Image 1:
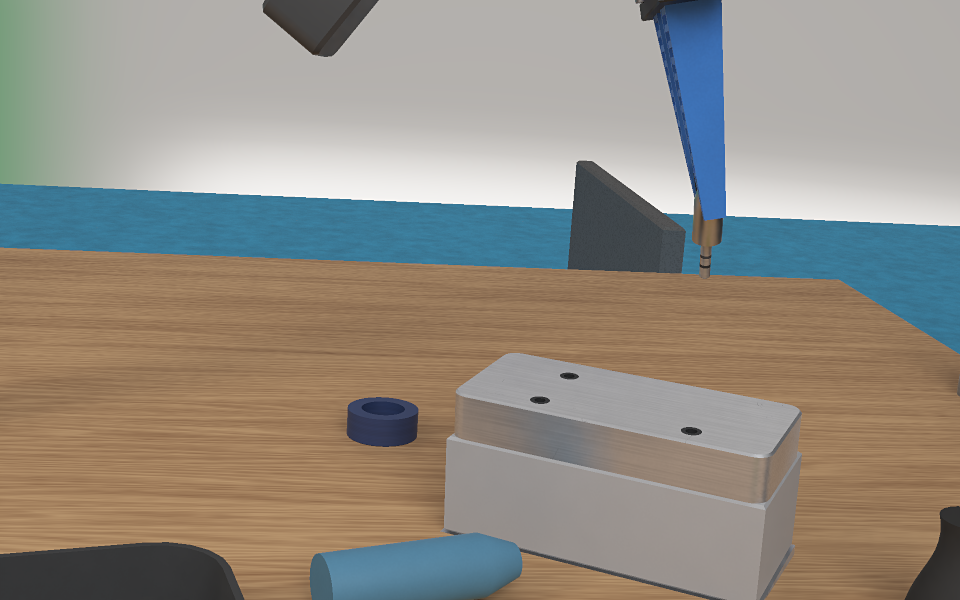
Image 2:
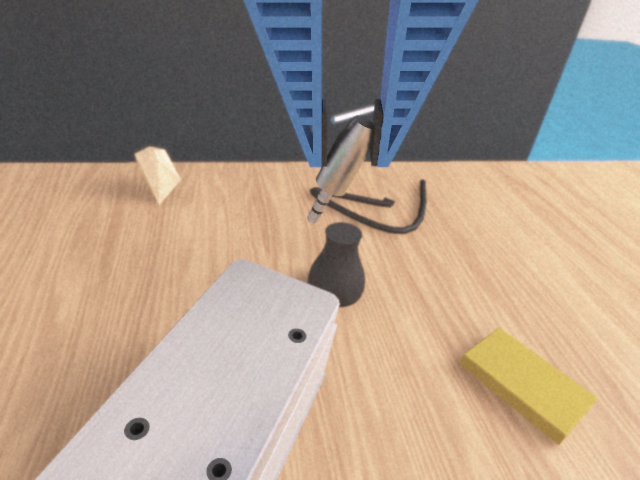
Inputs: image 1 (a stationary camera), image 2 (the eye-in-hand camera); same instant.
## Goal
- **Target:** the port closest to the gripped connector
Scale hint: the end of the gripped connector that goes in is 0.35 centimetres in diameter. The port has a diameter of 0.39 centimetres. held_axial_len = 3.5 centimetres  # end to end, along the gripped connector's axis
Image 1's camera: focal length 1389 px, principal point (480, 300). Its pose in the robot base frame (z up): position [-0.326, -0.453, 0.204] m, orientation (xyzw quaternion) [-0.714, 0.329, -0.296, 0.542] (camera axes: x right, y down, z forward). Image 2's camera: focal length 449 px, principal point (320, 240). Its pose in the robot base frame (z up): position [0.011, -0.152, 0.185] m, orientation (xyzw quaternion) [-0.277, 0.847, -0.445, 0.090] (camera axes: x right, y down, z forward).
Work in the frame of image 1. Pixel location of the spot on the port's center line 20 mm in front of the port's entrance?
(696, 375)
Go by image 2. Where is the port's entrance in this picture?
(297, 335)
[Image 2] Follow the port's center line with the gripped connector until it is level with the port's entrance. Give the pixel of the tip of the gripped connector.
(290, 334)
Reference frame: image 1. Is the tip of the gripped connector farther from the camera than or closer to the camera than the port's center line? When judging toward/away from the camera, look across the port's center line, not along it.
Farther
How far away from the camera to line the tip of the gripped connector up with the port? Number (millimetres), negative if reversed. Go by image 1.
-2.7
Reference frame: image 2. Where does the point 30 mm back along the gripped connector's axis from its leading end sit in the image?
(356, 138)
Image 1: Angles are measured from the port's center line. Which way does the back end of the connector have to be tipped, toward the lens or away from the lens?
Away from the lens
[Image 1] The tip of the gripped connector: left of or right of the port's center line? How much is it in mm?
Left, 0.2 mm
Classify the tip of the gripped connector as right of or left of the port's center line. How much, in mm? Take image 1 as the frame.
Left, 0.2 mm
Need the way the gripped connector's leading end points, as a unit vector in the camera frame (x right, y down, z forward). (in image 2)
[-0.40, 0.69, 0.60]
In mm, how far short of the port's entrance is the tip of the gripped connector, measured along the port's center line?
52.9 mm
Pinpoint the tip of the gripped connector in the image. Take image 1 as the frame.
(704, 276)
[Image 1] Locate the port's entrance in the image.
(691, 431)
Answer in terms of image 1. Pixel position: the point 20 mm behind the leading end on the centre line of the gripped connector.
(707, 222)
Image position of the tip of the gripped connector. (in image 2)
(311, 220)
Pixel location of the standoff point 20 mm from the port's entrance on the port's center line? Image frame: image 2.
(304, 298)
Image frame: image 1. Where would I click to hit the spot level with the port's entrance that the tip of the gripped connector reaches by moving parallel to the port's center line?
(691, 428)
